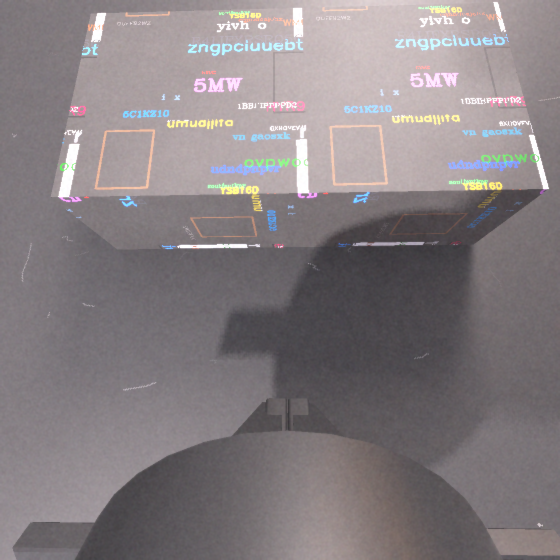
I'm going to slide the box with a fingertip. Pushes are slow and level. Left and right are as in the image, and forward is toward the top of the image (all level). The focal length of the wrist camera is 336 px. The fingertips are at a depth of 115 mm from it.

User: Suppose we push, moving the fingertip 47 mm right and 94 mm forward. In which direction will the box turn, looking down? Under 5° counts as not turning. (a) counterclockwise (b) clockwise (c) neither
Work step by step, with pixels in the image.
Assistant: The push goes from (287, 406) to (397, 169).
In the image, it goes mostly up.
The center of mass is at (292, 135). Projected to the push's height, it's at (292, 148).
The push's line passes right of the center of mass.
Pushing up, right of the center of mass, turns it counterclockwise.
Answer: a
